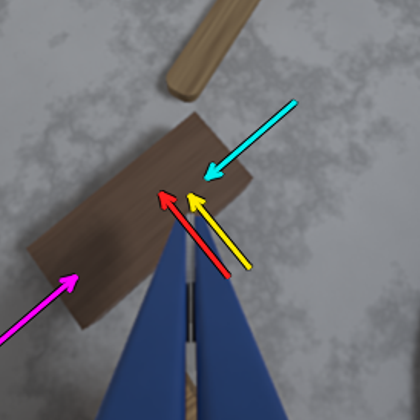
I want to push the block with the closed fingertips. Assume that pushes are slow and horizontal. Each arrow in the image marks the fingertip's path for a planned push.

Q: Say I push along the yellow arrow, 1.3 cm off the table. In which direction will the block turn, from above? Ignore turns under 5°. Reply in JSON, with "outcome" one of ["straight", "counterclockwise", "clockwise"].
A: {"outcome": "counterclockwise"}
